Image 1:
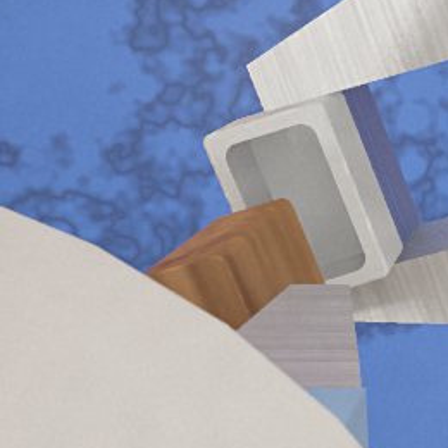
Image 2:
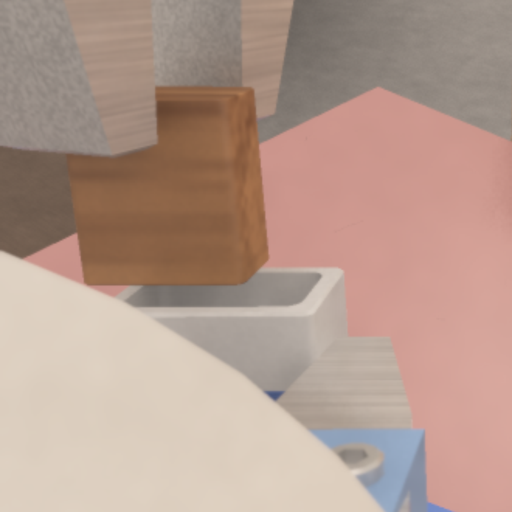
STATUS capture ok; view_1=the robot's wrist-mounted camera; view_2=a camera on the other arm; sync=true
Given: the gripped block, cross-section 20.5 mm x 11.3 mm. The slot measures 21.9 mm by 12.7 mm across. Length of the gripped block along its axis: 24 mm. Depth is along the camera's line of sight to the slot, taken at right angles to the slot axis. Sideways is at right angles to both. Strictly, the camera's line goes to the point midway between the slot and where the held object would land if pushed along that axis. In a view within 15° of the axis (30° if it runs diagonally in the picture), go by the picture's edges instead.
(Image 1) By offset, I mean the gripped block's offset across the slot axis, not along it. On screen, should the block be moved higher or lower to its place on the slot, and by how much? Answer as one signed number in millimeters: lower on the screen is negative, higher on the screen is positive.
+9.4 mm

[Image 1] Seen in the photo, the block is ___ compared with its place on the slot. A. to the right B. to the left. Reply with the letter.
B

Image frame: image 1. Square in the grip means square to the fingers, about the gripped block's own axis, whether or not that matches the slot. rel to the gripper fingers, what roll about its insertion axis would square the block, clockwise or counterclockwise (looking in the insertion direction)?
clockwise
